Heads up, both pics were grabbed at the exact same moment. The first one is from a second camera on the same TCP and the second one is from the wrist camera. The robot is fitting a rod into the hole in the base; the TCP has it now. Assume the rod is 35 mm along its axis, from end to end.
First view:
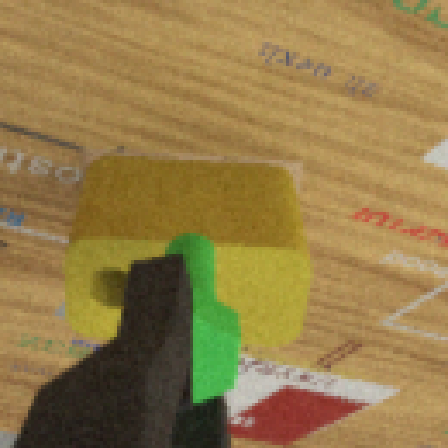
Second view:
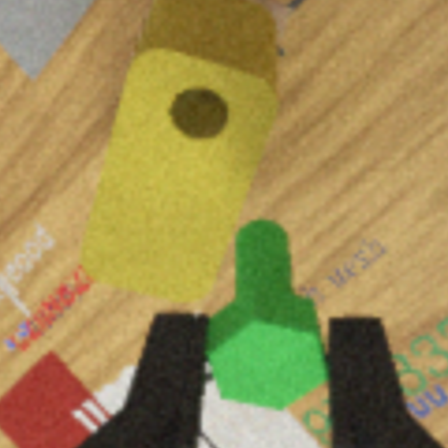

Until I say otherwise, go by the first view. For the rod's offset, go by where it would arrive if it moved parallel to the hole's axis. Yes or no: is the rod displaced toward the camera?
Yes

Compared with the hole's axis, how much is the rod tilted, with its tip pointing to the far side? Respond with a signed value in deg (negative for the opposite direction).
2
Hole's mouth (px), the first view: (112, 289)
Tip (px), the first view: (190, 254)
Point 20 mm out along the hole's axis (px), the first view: (103, 346)
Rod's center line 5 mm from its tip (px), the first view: (190, 267)
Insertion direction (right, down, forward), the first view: [0.00, -0.51, 0.86]
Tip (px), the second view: (261, 241)
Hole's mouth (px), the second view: (199, 114)
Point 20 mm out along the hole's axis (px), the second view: (190, 166)
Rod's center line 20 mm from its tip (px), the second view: (265, 307)
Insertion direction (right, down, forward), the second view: [-0.01, -0.52, 0.86]
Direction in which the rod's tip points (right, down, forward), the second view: [-0.06, -0.52, 0.86]
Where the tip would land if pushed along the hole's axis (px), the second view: (262, 211)
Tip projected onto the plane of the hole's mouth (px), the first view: (191, 226)

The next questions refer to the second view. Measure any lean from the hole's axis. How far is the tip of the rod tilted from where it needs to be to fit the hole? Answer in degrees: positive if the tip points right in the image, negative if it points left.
-2°
